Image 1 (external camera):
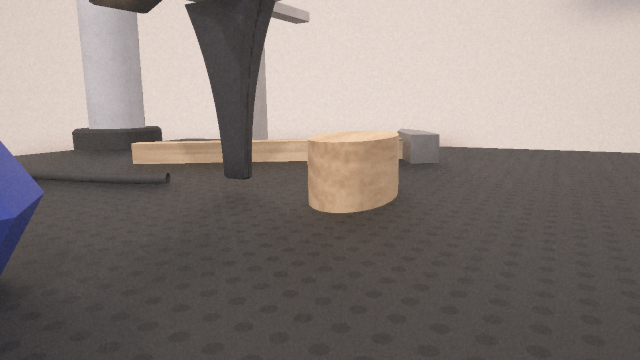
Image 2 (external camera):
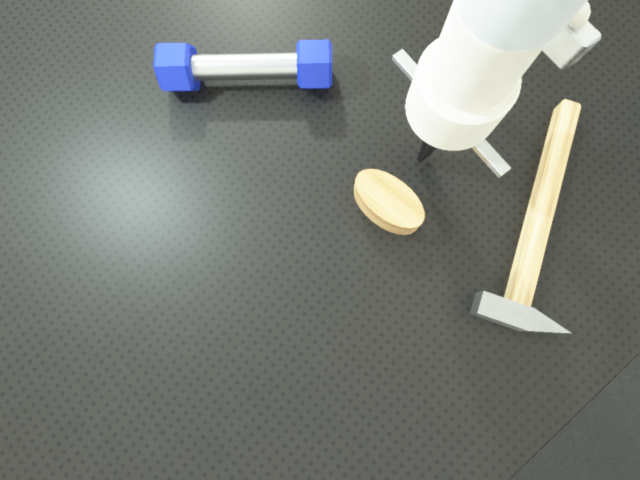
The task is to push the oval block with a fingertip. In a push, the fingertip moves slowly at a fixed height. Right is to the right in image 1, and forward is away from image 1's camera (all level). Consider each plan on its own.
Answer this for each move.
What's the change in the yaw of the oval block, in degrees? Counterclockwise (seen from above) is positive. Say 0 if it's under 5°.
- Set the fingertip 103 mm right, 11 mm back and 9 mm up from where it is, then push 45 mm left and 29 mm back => -26
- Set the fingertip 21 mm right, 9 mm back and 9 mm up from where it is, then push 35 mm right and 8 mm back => 0
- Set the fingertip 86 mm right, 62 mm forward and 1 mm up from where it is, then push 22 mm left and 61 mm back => 0
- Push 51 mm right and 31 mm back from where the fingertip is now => 35
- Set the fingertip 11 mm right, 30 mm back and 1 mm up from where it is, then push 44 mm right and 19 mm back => 30
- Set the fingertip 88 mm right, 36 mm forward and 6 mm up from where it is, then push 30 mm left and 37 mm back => 10
